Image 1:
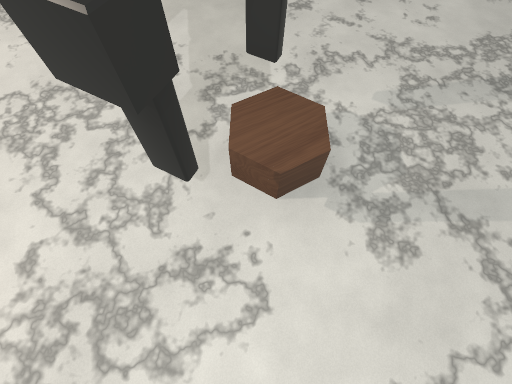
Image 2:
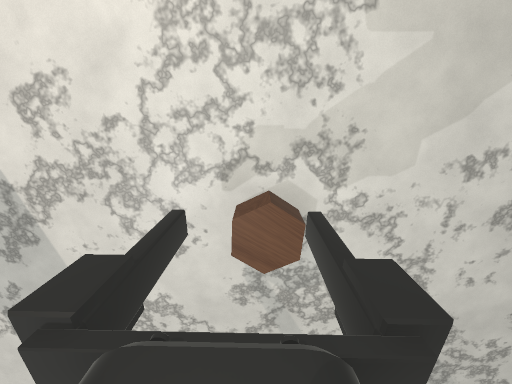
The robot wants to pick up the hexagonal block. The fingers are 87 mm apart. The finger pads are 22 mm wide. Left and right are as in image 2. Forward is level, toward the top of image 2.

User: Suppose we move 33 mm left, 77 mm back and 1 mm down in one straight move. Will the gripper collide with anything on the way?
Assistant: No

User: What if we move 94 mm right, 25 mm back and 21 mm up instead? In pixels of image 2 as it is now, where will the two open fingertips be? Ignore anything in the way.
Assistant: [320, 270] and [451, 273]

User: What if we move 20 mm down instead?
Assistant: [195, 210] and [300, 212]
